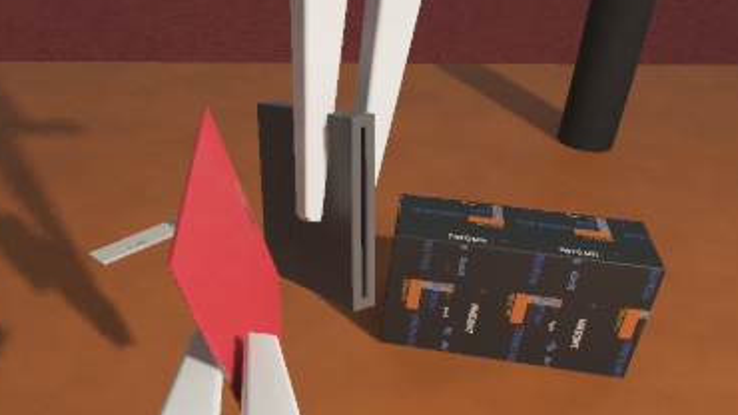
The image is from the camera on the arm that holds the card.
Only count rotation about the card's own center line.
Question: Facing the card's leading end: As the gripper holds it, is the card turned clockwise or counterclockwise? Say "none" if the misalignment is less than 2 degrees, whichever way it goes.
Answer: Clockwise

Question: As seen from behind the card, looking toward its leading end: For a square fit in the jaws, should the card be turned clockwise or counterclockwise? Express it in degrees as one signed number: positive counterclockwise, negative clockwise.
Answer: -25

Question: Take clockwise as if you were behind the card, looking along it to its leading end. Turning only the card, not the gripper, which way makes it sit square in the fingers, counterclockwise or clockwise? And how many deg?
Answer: 25 degrees clockwise

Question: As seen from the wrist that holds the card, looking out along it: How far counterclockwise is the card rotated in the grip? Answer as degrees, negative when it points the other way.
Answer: 25
